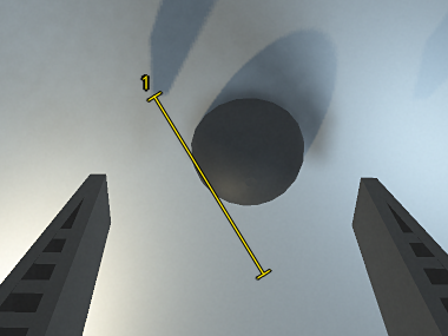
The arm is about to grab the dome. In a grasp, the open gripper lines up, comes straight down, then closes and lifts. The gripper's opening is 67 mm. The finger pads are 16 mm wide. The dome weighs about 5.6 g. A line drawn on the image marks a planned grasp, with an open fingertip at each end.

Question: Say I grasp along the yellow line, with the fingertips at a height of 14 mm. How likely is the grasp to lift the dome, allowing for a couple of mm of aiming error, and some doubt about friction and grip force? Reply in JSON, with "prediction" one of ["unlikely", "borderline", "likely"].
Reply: {"prediction": "unlikely"}
